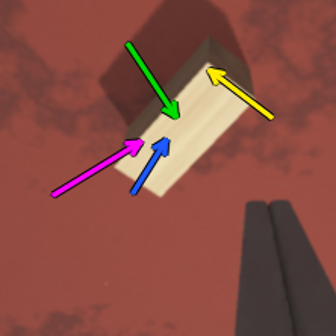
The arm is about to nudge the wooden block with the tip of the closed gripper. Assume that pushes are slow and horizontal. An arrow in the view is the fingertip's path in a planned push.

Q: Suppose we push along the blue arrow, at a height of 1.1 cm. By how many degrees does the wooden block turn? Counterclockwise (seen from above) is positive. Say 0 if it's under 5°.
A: 0
